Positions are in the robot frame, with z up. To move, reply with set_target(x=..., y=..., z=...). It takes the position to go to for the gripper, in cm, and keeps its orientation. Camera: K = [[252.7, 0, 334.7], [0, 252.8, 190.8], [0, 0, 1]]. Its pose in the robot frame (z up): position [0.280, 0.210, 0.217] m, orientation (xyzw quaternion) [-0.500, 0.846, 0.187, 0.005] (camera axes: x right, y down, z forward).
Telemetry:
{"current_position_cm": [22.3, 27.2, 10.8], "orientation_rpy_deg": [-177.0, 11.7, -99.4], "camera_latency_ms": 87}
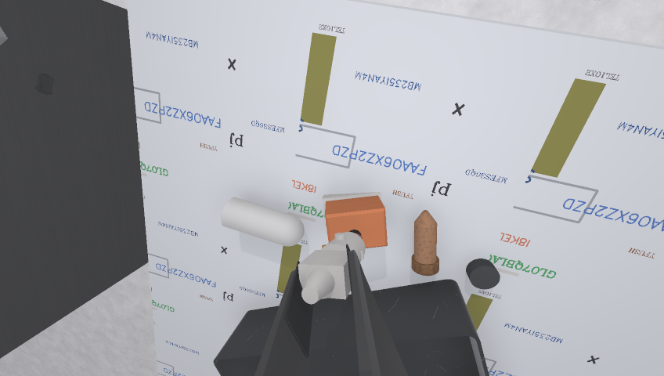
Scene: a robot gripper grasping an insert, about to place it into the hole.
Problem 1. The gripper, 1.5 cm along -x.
set_target(x=20.8, y=27.2, z=10.8)
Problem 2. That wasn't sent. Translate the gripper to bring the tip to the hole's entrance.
set_target(x=22.2, y=27.5, z=9.9)
